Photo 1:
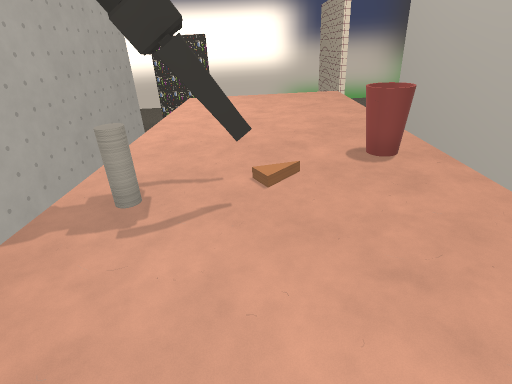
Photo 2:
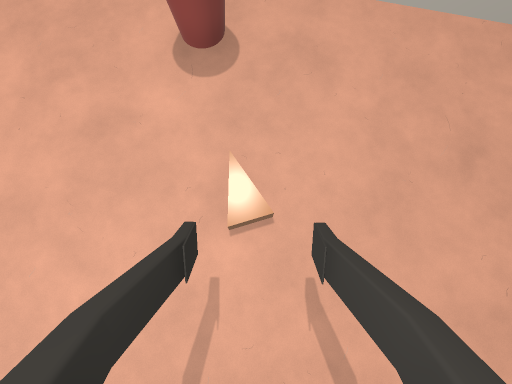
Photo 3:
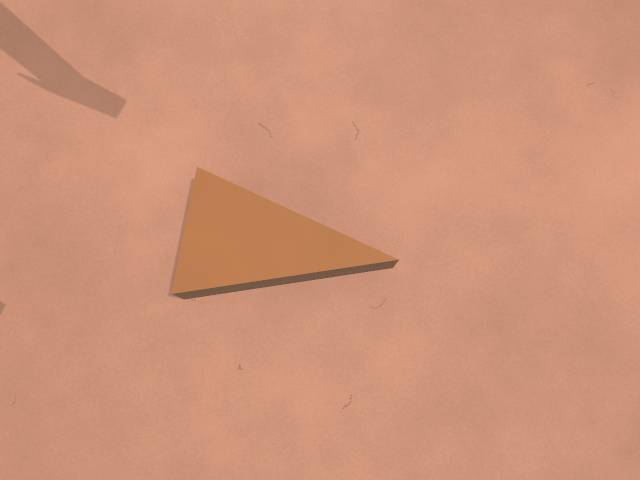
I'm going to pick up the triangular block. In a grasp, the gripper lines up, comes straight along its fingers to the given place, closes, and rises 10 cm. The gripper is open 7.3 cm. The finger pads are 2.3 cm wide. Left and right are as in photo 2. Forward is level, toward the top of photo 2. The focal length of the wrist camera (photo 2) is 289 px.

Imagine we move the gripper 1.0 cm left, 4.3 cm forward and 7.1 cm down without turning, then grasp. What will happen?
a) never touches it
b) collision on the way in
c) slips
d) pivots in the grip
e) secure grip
e

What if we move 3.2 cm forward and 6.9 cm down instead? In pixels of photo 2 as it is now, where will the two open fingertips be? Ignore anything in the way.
[213, 213] and [295, 213]

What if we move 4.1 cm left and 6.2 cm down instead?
[162, 248] and [249, 249]
